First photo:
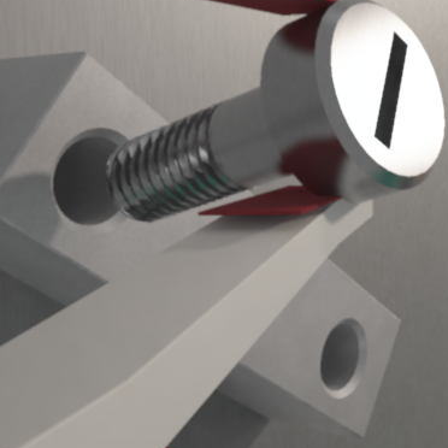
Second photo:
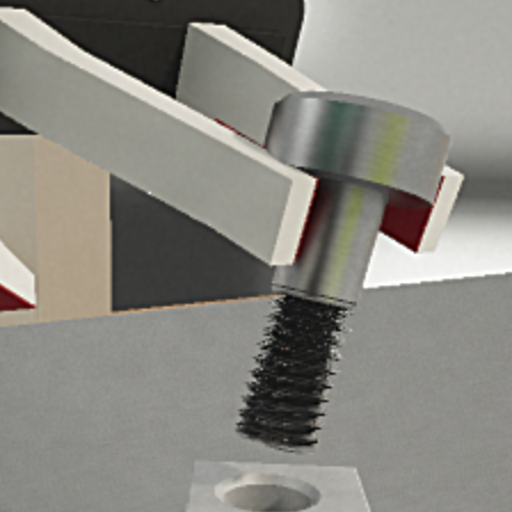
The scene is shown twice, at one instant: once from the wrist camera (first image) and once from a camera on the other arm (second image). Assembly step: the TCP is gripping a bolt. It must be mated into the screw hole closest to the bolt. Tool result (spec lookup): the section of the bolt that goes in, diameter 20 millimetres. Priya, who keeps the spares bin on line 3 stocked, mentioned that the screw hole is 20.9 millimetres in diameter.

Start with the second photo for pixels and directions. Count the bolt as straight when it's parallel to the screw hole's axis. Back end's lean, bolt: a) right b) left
a
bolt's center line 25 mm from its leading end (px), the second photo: (303, 335)
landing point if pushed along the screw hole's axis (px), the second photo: (271, 494)

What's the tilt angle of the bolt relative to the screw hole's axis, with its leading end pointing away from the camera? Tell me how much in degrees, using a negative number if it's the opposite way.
-9
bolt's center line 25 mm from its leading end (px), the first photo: (217, 152)
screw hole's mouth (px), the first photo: (99, 180)
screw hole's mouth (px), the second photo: (267, 492)
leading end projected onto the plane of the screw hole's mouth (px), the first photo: (104, 180)
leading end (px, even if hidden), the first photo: (141, 180)
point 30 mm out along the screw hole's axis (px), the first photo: (188, 183)
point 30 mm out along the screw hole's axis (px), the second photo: (274, 368)

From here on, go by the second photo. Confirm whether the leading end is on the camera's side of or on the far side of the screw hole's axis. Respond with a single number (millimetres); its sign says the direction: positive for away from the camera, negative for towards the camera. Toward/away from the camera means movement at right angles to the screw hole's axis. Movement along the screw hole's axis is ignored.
-1.1

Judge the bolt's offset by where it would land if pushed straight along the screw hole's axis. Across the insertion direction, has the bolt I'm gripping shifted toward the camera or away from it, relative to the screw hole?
It has shifted toward the camera.
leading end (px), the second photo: (274, 442)
